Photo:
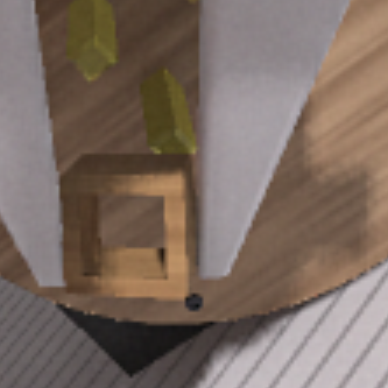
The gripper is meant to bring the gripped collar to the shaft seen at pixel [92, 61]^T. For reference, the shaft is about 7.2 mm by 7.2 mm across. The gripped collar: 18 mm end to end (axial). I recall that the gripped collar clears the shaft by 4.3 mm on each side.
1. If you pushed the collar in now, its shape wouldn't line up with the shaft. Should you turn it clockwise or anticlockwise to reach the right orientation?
Turn it anticlockwise.

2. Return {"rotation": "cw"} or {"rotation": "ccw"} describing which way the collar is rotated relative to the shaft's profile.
{"rotation": "cw"}

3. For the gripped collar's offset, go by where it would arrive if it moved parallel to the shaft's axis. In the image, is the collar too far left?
No

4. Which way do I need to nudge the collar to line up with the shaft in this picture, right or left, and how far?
Left, 7 mm

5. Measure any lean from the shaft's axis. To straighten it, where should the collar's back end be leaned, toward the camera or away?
It should be leaned away from the camera.

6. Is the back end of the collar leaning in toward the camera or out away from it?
toward

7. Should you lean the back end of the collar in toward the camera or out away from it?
away

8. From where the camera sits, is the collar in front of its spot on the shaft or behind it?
behind

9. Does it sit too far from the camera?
Yes.

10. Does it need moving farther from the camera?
No.

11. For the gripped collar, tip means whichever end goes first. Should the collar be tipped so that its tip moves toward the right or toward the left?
Its tip should move toward the left.

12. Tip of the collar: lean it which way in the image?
Left

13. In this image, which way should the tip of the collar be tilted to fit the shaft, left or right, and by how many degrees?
Left, 11 degrees
